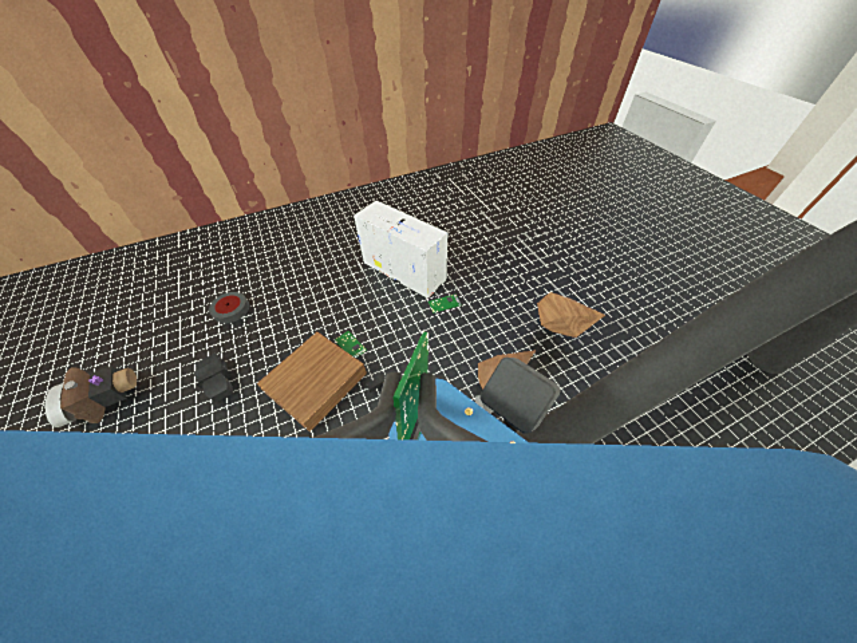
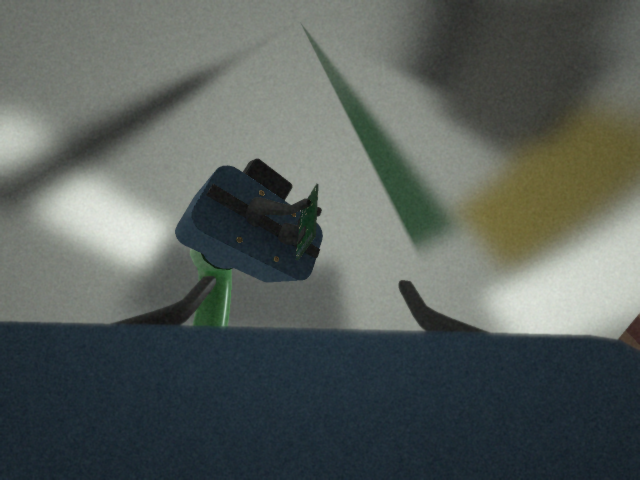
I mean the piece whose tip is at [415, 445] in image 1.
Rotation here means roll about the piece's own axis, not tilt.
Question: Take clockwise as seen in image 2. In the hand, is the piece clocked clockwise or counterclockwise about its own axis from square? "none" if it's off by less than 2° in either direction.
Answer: counterclockwise

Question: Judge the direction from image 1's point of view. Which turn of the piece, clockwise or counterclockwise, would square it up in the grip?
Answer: counterclockwise
